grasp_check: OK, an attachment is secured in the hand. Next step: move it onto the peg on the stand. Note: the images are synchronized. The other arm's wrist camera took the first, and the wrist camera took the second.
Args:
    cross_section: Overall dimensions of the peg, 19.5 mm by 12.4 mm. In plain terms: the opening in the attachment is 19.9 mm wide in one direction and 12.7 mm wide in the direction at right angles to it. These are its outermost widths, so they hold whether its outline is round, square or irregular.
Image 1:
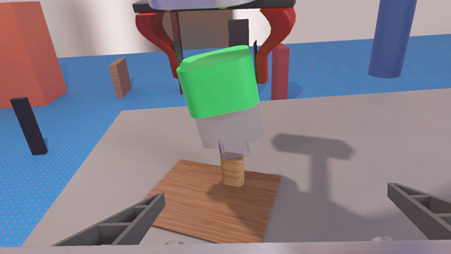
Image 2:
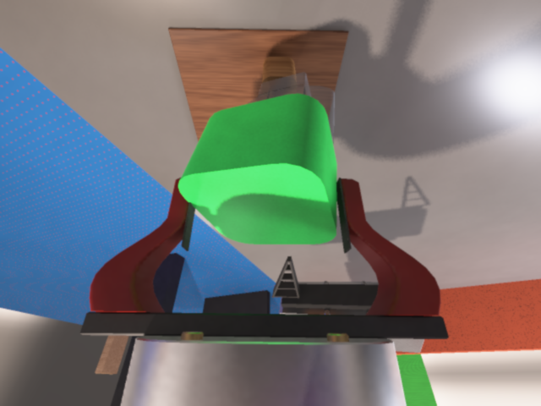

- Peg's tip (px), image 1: (231, 156)
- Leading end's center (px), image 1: (236, 152)
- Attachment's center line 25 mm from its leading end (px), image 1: (230, 125)
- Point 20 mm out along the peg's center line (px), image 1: (230, 134)
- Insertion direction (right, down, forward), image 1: [0.05, 0.90, 0.43]
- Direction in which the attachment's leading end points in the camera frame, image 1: [0.22, 0.88, 0.42]
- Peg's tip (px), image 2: (279, 87)
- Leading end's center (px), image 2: (287, 92)
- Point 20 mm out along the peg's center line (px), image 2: (280, 107)
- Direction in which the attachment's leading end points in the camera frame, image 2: [0.17, -0.81, 0.57]
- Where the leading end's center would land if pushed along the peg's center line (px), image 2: (286, 88)
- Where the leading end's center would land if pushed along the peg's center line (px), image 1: (236, 157)
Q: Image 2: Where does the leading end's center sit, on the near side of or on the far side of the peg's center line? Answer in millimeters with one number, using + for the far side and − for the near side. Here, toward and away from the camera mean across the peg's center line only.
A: 0.6
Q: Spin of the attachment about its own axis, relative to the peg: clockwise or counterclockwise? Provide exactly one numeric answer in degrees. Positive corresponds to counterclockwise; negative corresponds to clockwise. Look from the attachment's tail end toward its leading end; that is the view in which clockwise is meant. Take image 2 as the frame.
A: 20.6
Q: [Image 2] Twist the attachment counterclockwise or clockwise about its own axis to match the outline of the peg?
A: Clockwise
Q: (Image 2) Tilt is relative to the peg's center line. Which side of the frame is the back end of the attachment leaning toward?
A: Left
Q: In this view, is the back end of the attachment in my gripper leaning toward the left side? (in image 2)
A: Yes
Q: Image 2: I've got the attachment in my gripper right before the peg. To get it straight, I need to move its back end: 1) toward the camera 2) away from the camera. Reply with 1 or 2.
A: 1
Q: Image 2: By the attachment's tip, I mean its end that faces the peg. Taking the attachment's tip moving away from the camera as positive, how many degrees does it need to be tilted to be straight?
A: 2.5°
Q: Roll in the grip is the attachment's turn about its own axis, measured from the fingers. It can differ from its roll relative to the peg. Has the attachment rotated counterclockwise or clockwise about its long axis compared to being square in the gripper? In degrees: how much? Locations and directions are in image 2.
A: 20.9° counterclockwise
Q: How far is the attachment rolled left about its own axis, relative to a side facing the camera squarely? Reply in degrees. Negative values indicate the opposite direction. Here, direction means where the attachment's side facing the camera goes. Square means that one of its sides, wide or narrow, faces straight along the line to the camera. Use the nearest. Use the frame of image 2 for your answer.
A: 27.7
